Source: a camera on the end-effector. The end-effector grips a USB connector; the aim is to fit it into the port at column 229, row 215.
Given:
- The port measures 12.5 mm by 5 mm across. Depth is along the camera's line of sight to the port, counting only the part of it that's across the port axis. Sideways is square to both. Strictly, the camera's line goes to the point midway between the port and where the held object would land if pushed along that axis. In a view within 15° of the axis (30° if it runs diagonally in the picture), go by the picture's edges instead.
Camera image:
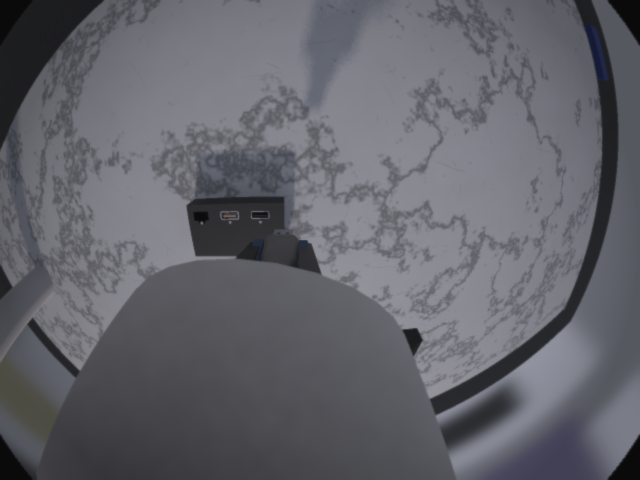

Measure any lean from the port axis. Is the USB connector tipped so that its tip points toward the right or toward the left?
Its tip points toward the right.

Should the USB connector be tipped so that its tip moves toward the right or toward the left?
Its tip should move toward the left.

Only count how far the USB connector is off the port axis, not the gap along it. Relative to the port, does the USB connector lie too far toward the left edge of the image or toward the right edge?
It lies too far toward the right edge.

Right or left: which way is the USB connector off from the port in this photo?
It's off to the right.

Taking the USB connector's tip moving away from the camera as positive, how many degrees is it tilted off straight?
-3°
